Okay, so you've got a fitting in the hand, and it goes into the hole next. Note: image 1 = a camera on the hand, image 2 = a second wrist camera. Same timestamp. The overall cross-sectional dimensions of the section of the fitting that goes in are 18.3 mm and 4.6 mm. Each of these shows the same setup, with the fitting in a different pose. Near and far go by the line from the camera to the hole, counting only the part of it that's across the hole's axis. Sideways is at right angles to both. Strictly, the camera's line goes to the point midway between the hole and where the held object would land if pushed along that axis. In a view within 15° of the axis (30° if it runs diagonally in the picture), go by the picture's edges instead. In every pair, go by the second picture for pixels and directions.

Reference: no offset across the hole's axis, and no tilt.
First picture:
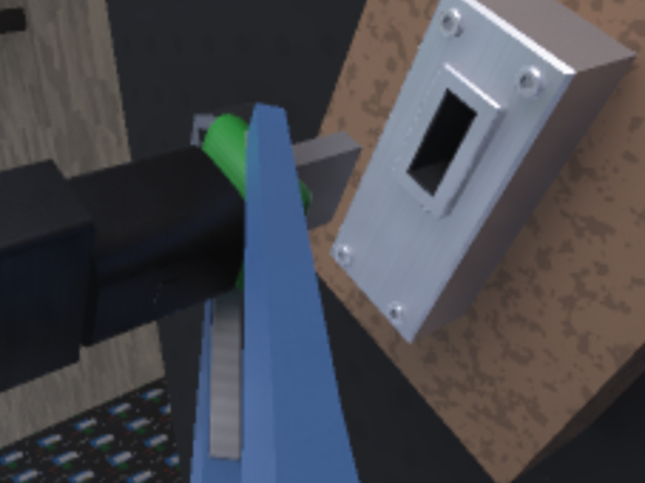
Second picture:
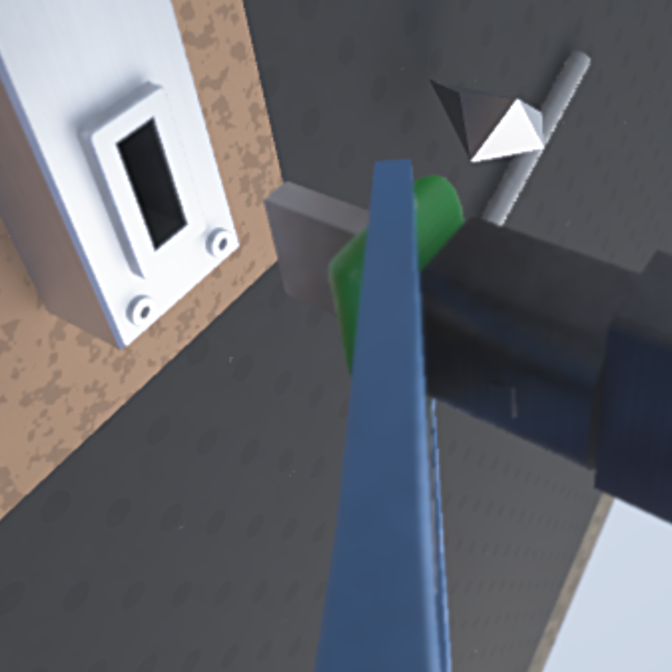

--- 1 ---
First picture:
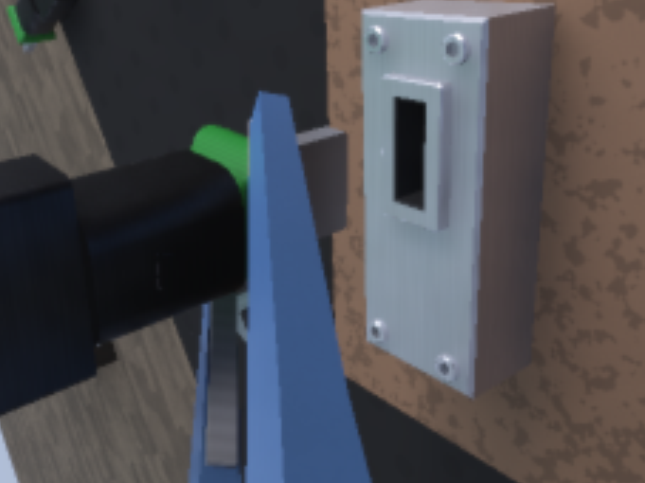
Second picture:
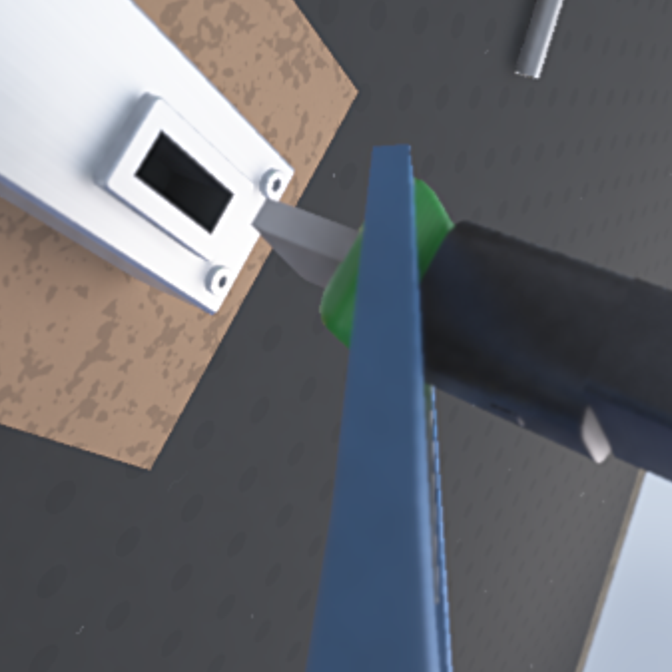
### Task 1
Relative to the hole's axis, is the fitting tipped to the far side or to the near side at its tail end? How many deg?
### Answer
0 degrees
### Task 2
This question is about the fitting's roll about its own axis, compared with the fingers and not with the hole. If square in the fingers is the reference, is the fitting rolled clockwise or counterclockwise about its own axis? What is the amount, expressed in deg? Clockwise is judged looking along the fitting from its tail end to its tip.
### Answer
Counterclockwise, 25 degrees
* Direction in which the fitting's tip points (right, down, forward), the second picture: [-0.83, -0.32, 0.46]

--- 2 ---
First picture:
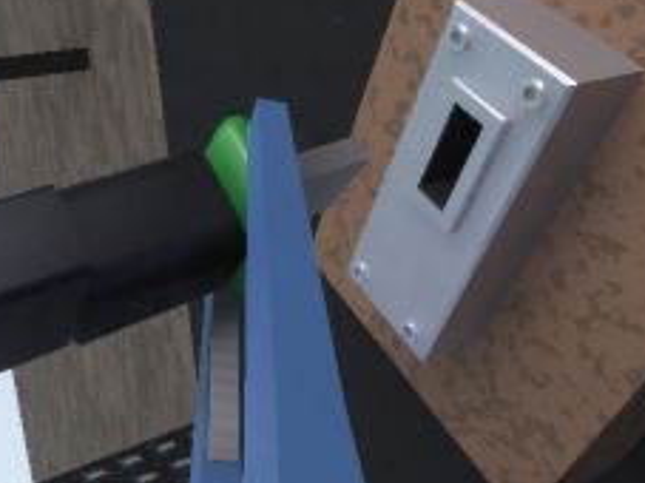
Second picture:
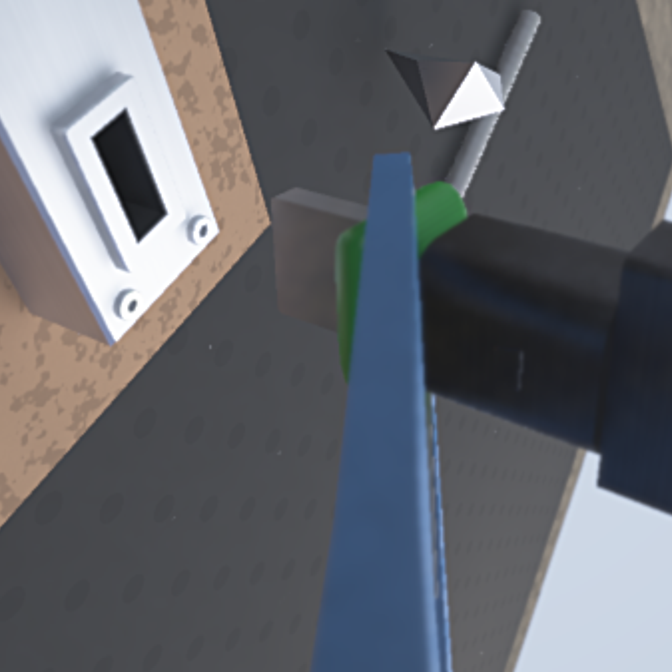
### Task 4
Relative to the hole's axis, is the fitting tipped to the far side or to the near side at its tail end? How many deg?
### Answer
Near side, 5 degrees
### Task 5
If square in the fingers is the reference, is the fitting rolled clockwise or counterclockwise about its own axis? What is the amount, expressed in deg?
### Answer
Clockwise, 17 degrees
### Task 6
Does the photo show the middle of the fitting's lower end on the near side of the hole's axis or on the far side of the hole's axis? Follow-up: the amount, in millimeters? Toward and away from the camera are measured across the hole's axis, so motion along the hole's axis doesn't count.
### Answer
Far side, 2.4 mm
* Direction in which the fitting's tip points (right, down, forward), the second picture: [-0.84, -0.24, 0.49]

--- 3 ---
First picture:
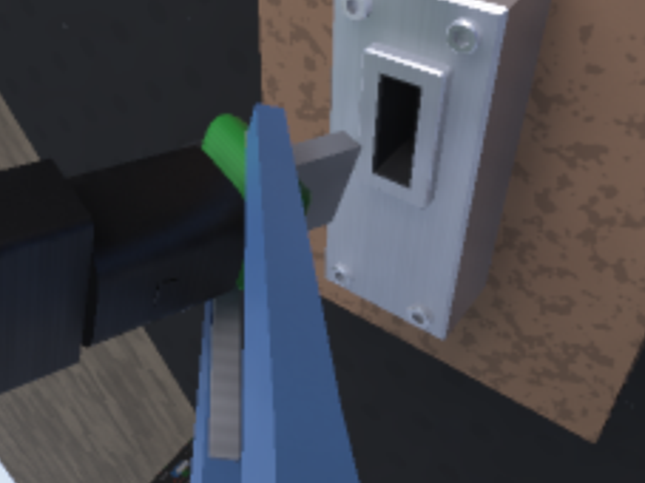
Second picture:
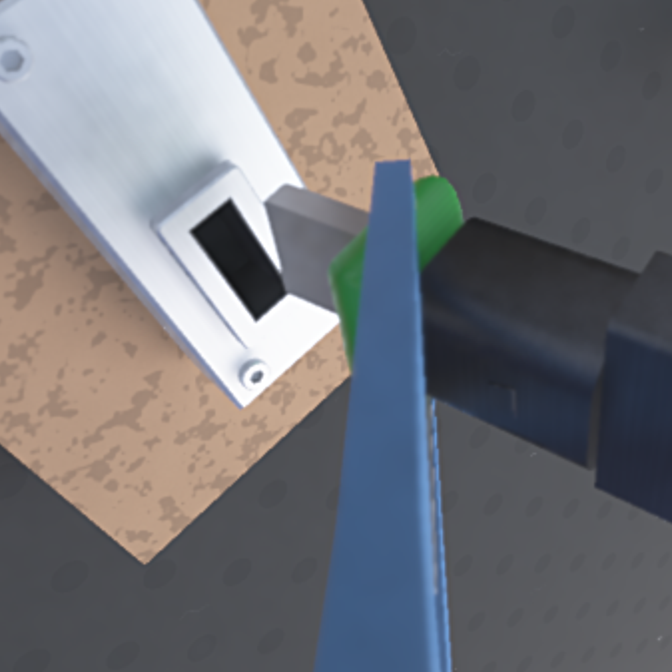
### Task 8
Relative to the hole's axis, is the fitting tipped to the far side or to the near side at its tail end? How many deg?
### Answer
Far side, 15 degrees
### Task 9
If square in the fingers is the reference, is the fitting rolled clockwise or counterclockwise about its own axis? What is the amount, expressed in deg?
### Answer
Counterclockwise, 1 degree
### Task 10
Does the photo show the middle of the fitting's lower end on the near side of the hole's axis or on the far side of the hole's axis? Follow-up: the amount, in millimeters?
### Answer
Near side, 4.4 mm
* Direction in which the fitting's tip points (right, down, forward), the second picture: [-0.83, -0.32, 0.46]
